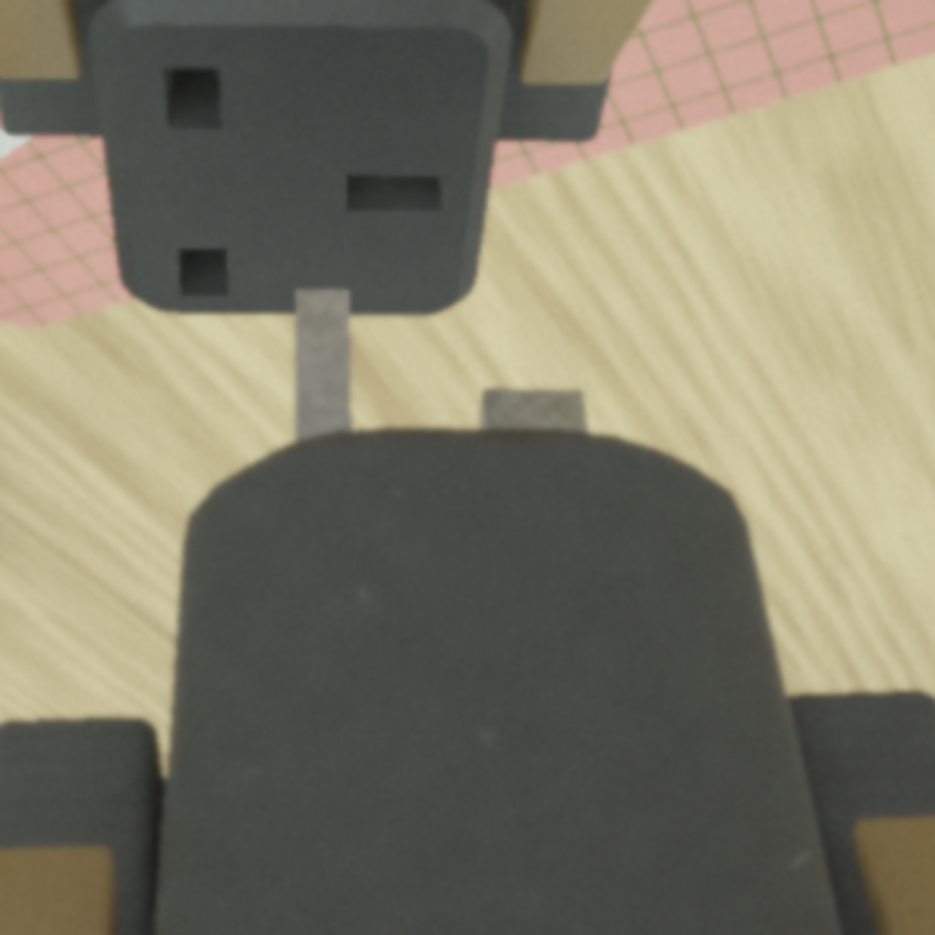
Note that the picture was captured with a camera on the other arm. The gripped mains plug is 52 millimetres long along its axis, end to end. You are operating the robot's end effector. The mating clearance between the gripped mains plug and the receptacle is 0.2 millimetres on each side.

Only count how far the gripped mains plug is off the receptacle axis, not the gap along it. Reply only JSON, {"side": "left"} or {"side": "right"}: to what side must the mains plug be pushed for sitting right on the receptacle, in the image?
{"side": "left"}

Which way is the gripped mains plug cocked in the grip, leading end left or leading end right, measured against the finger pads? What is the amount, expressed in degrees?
right, 3 degrees

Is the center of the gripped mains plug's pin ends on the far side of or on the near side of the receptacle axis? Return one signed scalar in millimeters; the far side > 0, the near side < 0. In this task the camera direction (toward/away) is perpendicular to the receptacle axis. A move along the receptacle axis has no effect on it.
6.1

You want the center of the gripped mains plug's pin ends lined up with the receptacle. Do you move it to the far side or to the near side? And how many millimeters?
near side, 6.1 mm
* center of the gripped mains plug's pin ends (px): (436,398)
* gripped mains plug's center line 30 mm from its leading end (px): (460,763)
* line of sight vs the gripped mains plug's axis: 55 degrees
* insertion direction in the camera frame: [0.02, -0.72, 0.69]
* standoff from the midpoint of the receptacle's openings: 17.6 mm
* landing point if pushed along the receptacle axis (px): (425,235)
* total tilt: 0 degrees
